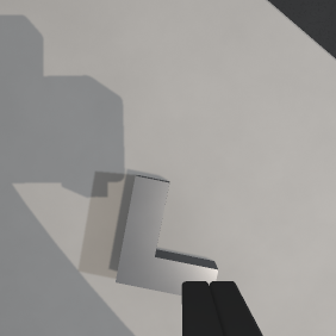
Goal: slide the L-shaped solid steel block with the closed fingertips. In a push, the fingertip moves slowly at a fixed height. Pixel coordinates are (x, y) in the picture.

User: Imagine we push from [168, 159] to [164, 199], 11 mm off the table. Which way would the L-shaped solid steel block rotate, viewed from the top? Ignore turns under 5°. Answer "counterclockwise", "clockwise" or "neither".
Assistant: neither
